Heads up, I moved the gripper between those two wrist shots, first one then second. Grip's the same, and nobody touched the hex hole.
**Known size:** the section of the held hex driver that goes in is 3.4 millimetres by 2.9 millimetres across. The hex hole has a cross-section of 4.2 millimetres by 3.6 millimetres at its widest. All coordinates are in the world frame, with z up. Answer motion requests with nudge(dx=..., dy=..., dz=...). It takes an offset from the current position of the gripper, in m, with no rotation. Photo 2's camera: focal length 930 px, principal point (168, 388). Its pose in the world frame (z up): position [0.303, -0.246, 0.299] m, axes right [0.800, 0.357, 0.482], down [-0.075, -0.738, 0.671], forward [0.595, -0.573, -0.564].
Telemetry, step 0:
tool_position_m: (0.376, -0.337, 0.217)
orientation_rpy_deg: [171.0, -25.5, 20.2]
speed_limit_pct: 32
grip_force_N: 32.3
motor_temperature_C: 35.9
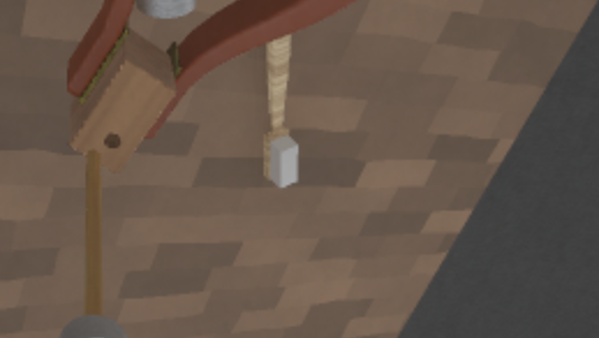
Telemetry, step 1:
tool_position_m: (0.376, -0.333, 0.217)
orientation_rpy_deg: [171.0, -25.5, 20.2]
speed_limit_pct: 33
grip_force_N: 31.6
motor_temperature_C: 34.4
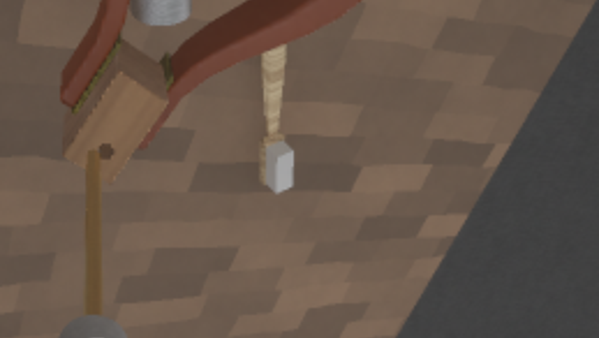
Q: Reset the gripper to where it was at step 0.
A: nudge(dx=0.000, dy=-0.004, dz=0.000)
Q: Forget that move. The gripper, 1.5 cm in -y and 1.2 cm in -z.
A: nudge(dx=0.000, dy=-0.015, dz=-0.012)
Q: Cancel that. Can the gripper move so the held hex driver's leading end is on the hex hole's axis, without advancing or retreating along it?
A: nudge(dx=0.004, dy=-0.004, dz=0.002)
